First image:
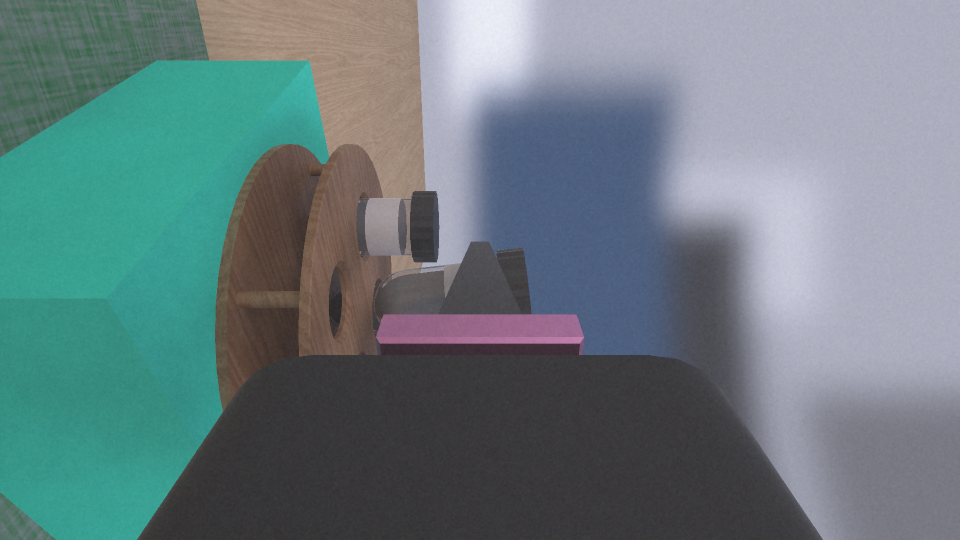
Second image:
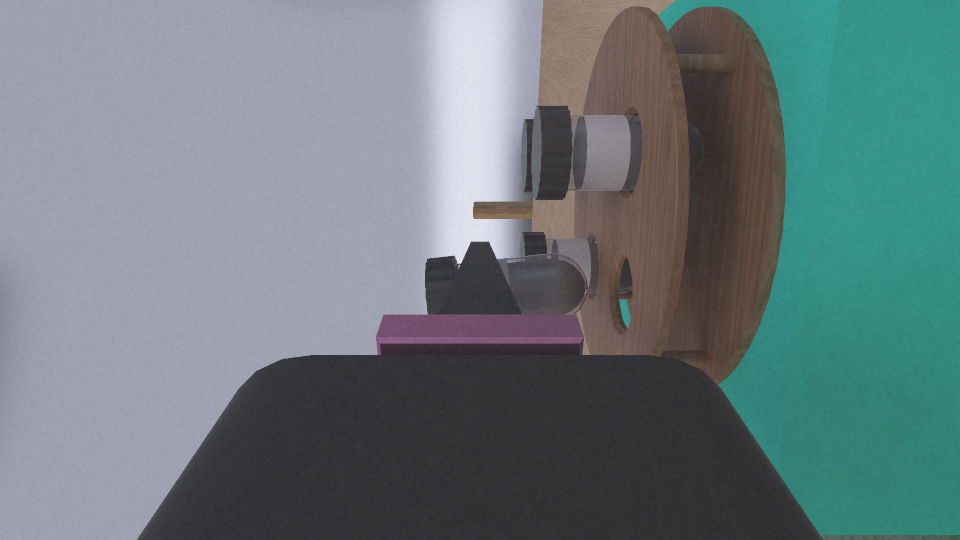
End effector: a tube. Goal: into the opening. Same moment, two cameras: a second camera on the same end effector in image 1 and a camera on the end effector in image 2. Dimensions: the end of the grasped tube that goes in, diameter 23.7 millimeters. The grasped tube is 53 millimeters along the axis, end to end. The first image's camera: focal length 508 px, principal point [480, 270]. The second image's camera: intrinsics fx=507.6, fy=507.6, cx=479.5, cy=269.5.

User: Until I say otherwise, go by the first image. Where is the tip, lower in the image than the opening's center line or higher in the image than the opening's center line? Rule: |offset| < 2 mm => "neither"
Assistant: neither

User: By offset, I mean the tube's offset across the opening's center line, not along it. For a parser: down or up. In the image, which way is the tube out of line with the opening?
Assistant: down

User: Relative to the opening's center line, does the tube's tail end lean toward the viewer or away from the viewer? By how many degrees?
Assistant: 3° toward

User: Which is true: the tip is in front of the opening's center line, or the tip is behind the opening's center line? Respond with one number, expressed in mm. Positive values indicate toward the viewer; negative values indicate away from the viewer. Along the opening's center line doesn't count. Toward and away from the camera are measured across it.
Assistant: -2.5
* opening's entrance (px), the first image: [341, 302]
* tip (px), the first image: [375, 307]
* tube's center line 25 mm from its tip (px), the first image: [446, 299]
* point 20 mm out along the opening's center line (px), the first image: [399, 302]
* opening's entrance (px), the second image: [620, 292]
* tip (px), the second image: [586, 284]
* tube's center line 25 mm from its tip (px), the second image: [513, 291]
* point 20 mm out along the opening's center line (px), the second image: [561, 292]
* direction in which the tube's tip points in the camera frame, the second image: [0.99, -0.11, -0.06]
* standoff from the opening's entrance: 11.4 mm
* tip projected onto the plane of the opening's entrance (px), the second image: [619, 284]
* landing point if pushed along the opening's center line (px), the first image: [343, 307]
